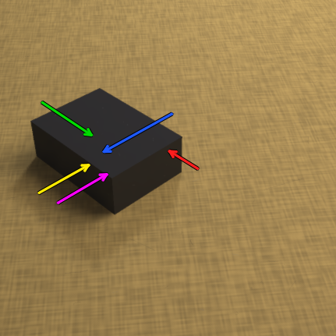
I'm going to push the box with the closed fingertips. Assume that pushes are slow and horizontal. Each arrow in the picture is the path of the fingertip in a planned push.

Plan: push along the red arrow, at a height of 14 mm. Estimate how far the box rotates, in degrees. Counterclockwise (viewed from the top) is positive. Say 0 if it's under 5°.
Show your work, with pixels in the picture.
The push goes from [197, 168] to [169, 151].
In the picture, it goes mostly left.
The center of mass is at [106, 146].
The push's line passes above the center of mass.
Pushing left, above the center of mass, turns it counterclockwise.
Answer: 11
